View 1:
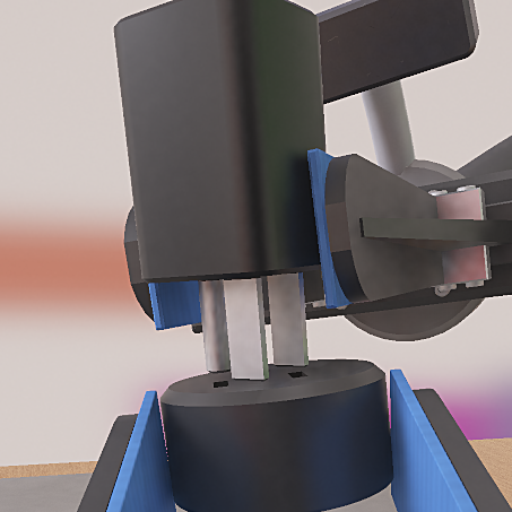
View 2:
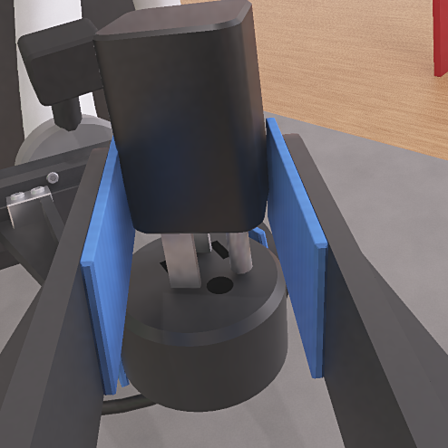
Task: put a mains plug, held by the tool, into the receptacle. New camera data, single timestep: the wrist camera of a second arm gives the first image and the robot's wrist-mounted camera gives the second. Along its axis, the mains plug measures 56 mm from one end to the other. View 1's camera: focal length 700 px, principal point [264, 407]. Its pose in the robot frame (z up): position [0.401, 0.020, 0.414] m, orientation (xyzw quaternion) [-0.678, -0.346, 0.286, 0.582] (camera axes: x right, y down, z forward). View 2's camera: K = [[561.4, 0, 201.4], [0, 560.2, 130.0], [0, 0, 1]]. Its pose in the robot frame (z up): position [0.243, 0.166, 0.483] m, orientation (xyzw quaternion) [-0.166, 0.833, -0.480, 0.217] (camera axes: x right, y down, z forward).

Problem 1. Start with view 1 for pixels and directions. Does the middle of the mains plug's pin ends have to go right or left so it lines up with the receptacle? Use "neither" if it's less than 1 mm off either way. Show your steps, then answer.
Tip at [247, 372], receptacle at [256, 375]
Gap along the axis ≈ 0.7 mm
Pushed straight in, it lands at [247, 376]
Its miss has a component of 9.4 px left
Scale that way ≈ 5.8 px/mm
Offset = 9.4 / 5.8 = 1.6 mm
Answer: Right
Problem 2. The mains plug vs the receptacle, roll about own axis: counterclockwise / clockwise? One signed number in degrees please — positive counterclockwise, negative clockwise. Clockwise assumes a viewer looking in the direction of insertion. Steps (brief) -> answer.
Across its tip, its midline runs from [209, 371] to [287, 373]
Matched to the receptacle, that would run from [244, 365] to [250, 380]
So it's rolled about 51° counterclockwise
Answer: +51
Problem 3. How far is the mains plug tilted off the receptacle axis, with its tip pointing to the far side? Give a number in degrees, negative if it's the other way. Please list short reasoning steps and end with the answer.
If it were straight, the mains plug would be seen about 84° from end-on
It's seen about 81° from end-on
Its back end leans 84 - 81 = 3° to the near side, so its tip points to the far side
Answer: +3
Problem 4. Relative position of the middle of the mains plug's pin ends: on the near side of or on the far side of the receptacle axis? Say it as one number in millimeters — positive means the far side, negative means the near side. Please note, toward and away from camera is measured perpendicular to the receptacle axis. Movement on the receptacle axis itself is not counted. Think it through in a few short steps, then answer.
View 1: tip at [247, 372], receptacle at [256, 375]
View 2: tip at [215, 268], receptacle at [206, 270]
Let g be the gap along the axis, d the offset away from view 1's camera, and s the offset to the right in view 1
s ≈ -1.6 mm
In view 1 it looks 0.8 mm out along the axis: 0.99 g + 0.12 d = 0.8
In view 2 it looks 0.3 mm out along the axis: 0.79 g - 0.57 d - 0.22 s = 0.3
Solving: g = 0.7 mm, d = 1.0 mm
Answer: +1.0
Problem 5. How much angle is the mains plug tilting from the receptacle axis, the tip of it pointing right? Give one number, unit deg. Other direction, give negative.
-2
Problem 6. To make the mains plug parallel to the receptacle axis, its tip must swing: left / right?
Right
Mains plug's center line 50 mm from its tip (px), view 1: [220, 60]
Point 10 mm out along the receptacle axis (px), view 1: [250, 317]
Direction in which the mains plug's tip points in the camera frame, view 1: [0.08, 0.97, 0.21]
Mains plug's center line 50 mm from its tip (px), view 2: [180, 47]
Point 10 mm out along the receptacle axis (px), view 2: [202, 232]
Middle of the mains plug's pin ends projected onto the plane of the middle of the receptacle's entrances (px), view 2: [215, 271]
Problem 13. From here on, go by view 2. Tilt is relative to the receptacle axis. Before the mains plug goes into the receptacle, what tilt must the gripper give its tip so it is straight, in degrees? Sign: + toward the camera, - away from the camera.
-2°
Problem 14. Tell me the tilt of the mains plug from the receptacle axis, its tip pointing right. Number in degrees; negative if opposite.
+3
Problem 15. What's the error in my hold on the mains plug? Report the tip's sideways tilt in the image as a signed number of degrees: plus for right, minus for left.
3°
